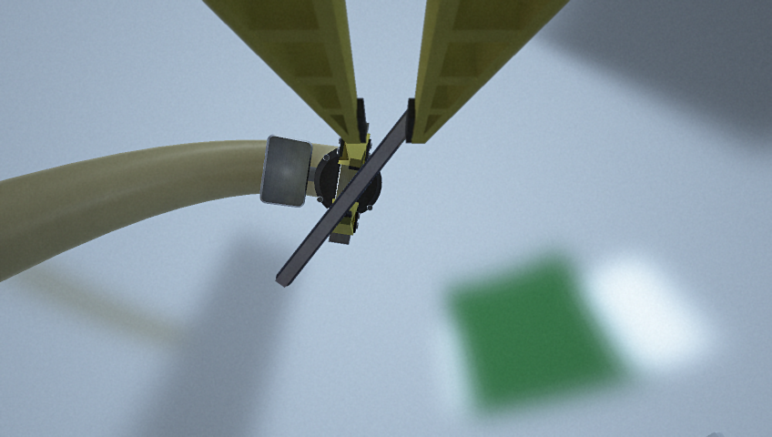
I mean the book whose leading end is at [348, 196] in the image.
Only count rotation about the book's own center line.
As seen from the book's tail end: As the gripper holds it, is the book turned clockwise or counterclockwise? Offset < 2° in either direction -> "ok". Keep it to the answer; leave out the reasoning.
counterclockwise
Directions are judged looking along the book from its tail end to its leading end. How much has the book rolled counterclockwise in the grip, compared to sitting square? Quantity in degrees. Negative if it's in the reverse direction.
28.7
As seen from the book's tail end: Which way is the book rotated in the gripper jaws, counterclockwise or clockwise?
counterclockwise
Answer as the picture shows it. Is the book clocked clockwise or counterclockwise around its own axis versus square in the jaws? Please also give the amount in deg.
clockwise, 28.7°
